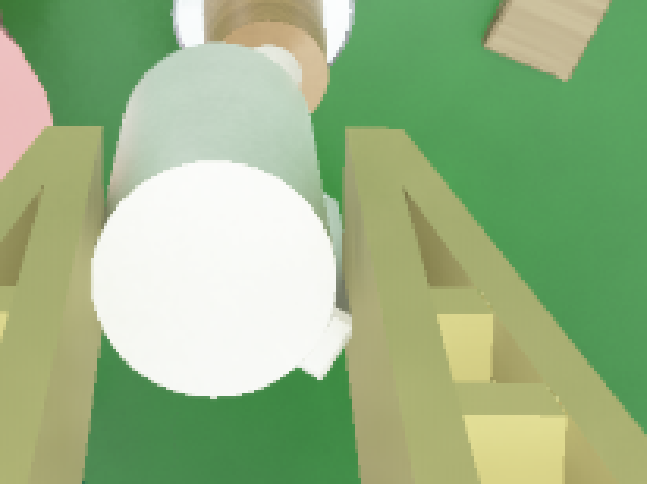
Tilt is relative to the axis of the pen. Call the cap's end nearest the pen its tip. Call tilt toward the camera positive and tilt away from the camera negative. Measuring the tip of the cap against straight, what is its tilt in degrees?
-11°
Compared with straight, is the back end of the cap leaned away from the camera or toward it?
Toward the camera
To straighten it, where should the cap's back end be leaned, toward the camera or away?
It should be leaned away from the camera.
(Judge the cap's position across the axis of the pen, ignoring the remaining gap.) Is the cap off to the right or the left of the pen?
It's off to the left.
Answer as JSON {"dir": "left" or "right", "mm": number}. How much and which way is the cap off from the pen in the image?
{"dir": "left", "mm": 5}
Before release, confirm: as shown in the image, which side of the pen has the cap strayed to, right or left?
Left
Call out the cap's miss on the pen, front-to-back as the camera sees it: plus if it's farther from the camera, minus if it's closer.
-1 mm
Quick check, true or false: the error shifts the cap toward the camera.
True
